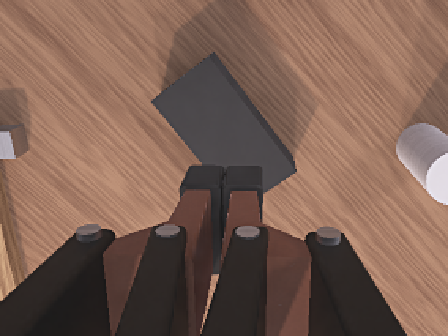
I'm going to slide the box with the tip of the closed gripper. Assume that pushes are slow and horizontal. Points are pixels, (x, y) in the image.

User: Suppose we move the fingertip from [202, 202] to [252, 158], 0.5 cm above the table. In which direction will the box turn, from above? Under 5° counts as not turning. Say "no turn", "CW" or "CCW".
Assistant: CCW
